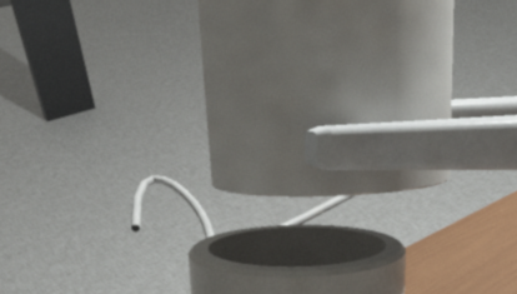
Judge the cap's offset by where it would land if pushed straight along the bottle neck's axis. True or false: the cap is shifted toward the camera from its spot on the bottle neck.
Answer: False

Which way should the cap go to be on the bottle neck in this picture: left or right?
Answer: left

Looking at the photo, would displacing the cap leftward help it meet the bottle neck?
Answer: Yes
